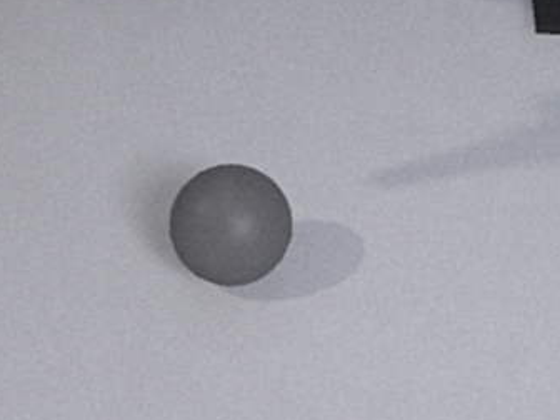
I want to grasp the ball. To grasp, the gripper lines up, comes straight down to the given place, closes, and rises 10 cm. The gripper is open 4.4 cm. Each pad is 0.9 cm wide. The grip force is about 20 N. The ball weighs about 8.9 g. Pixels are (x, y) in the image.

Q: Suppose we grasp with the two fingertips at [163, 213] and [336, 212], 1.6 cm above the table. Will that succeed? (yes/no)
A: yes
